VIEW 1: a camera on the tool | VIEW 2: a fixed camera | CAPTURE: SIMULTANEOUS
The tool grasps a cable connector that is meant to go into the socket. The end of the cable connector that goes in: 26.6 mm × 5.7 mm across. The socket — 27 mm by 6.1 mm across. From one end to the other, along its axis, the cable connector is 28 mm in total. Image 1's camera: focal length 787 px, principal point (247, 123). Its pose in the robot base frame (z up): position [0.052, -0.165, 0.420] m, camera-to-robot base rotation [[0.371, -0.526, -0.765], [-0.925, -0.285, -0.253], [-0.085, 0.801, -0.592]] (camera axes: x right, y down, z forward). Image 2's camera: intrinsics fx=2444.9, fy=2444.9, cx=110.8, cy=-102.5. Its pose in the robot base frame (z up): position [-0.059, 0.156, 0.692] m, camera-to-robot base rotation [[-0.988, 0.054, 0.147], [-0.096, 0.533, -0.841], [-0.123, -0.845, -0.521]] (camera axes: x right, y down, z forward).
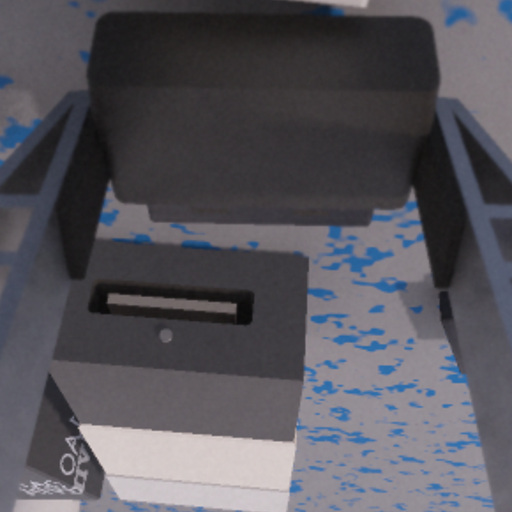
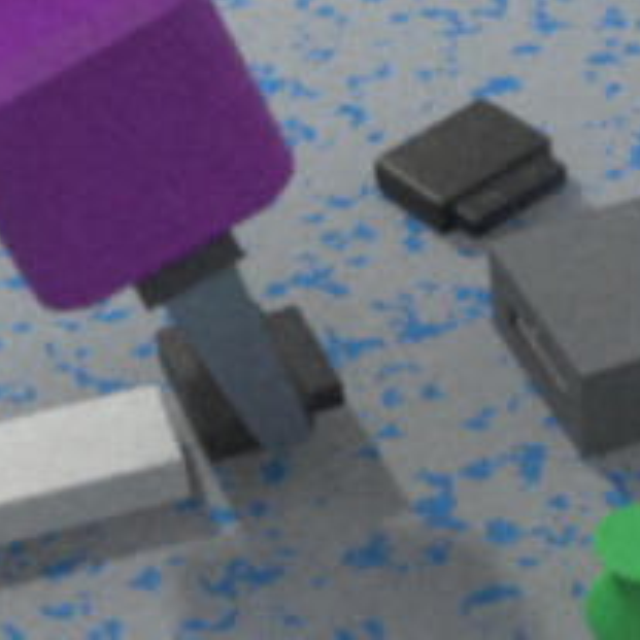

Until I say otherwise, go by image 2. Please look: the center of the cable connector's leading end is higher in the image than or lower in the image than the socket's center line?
higher
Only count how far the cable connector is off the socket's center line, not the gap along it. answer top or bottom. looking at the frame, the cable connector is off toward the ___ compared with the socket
top
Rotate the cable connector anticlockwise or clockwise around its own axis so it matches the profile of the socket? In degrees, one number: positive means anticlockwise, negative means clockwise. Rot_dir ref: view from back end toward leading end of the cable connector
-3.3
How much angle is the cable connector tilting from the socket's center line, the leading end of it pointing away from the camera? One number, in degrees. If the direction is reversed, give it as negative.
0.0
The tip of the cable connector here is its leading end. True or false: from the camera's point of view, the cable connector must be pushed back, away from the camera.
False
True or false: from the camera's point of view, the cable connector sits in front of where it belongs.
False
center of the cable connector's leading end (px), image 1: (260, 205)
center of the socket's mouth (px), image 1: (171, 301)
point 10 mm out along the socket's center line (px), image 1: (166, 274)
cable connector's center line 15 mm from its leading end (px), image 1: (261, 132)
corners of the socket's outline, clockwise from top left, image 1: (93, 277), (254, 290), (251, 325), (86, 312)
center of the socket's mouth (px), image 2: (537, 356)
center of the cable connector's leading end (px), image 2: (320, 353)
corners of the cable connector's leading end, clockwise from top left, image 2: (295, 301), (344, 383), (347, 406), (298, 325)
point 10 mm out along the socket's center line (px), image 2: (489, 371)
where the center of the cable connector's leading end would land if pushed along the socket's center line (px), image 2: (505, 297)
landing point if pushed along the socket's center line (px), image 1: (258, 326)
